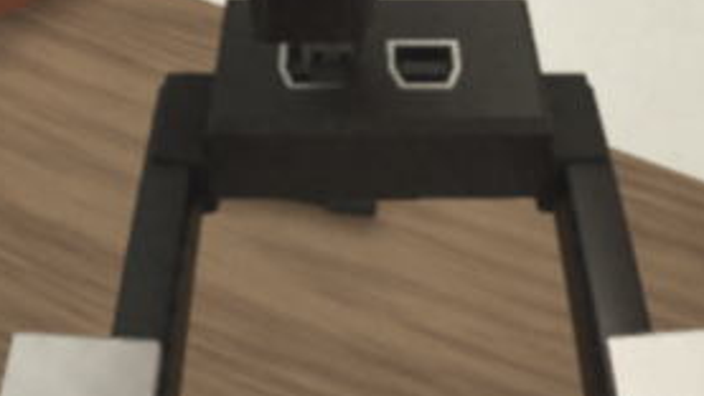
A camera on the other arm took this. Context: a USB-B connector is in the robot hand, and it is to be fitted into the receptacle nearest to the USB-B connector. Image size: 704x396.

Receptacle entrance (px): [315, 64]
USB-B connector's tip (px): [332, 62]
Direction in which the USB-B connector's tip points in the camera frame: [-0.02, 0.65, 0.76]
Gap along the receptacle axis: 0.5 mm
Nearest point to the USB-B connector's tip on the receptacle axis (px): [315, 61]
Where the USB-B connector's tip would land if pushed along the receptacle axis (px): [332, 65]
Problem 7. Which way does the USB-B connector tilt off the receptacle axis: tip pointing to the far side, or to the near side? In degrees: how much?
5 deg to the far side
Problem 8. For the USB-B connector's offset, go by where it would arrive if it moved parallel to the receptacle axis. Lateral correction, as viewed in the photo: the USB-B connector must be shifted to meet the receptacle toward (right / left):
Left
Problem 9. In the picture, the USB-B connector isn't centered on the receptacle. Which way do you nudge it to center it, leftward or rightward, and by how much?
Leftward, 2.3 mm
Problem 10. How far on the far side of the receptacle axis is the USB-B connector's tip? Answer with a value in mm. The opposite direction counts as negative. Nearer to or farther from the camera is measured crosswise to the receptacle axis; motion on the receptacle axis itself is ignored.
-0.3
